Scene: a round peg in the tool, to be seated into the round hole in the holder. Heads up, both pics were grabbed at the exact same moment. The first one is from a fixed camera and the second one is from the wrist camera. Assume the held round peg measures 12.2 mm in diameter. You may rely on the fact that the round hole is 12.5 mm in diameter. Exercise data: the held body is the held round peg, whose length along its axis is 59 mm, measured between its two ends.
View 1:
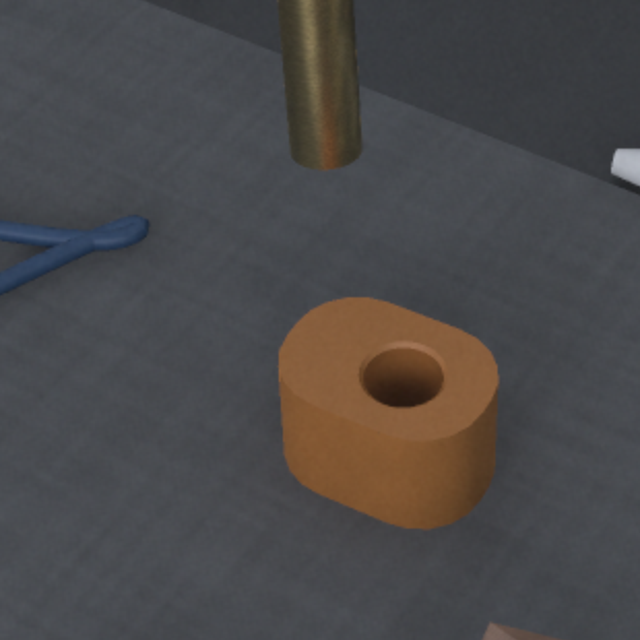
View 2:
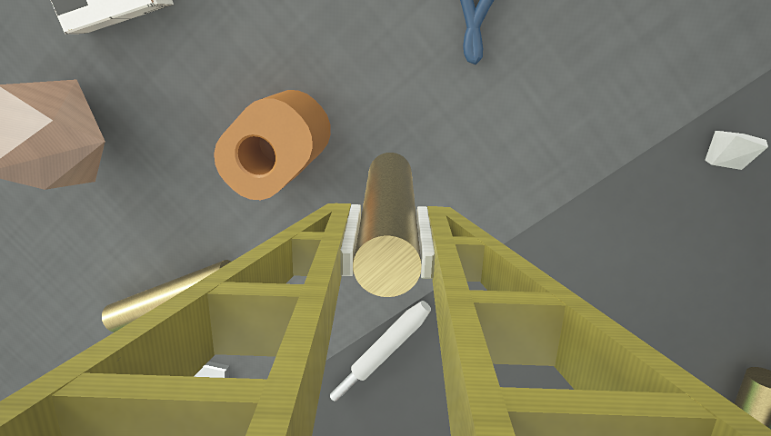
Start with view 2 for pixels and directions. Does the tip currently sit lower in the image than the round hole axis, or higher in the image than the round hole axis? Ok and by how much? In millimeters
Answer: 0.8 mm lower
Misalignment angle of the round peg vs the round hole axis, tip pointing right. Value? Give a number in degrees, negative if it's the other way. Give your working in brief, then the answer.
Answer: Tip at (390, 173)
50 mm back along its center line: (387, 245)
If it were straight, that would be at (350, 241)
The difference has a component of 37.4 px right
At about 5.03 px/mm, that's 37.4 / 5.03 = 7.4 mm
Its back end leans asin(7.4 / 50) = 9° that way, so its tip points left
Answer: -9
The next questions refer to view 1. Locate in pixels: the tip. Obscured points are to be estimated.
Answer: (326, 149)
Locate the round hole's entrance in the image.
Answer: (403, 374)
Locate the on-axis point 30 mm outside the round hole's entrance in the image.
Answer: (402, 234)
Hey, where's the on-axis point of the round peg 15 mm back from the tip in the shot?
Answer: (320, 73)
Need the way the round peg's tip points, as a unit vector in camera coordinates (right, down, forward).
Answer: [0.05, 0.83, 0.56]
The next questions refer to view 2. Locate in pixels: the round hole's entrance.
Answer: (255, 156)
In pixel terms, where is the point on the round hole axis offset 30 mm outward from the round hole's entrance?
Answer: (210, 183)
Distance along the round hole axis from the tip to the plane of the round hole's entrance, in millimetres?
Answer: 9.1 mm
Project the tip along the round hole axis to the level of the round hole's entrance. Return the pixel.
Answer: (394, 165)
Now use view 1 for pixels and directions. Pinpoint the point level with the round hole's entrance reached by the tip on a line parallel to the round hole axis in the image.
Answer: (328, 189)
